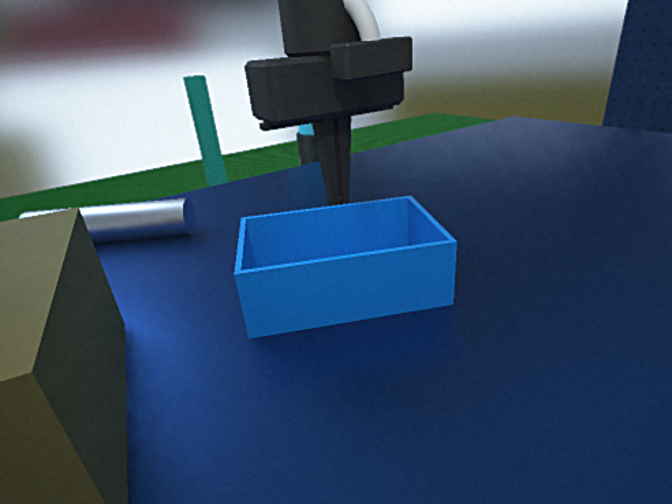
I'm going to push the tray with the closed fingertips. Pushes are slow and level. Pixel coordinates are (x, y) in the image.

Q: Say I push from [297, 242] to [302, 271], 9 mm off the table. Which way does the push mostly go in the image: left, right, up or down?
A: down

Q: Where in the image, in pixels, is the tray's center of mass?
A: [340, 265]

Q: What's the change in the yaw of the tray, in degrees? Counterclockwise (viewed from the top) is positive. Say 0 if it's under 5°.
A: 20
